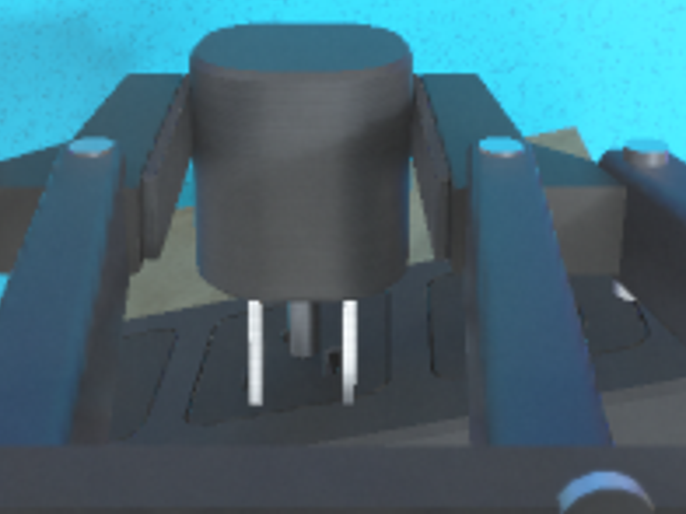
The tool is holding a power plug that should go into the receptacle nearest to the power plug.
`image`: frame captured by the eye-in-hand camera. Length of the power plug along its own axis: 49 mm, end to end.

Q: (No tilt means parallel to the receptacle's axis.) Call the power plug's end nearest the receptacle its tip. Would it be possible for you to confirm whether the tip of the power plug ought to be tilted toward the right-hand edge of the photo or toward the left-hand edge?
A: It ought to be tilted toward the right-hand edge.
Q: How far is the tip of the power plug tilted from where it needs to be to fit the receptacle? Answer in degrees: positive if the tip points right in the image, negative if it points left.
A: -13°
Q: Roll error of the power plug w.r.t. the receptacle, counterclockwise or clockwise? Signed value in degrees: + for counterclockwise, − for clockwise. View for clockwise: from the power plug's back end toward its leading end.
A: 3
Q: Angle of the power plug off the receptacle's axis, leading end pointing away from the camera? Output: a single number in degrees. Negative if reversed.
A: 4
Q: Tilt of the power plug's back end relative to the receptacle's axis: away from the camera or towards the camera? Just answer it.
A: Towards
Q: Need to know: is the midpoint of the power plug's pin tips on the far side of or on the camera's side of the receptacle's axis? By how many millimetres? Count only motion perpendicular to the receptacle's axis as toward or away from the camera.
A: Camera's side, 11.1 mm
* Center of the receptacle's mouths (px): (293, 351)
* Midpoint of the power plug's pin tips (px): (303, 373)
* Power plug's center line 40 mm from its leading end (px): (302, 111)
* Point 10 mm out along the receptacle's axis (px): (277, 293)
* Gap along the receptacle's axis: 2.0 mm
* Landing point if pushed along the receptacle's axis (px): (306, 385)
